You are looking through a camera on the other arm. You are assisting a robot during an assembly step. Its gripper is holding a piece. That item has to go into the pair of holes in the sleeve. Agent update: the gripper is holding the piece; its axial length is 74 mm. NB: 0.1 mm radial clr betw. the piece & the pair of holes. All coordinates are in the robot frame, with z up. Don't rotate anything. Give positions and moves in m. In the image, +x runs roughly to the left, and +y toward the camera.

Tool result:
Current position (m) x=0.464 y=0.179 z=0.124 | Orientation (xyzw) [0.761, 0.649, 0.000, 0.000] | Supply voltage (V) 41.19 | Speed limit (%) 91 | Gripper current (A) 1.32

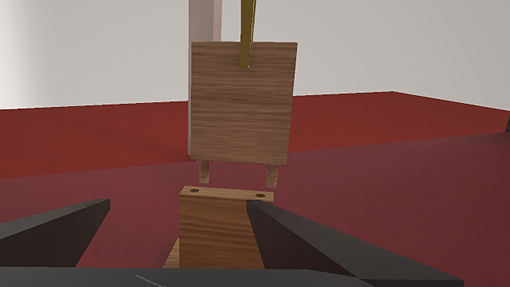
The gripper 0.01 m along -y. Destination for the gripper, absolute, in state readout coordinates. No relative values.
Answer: x=0.464 y=0.169 z=0.124
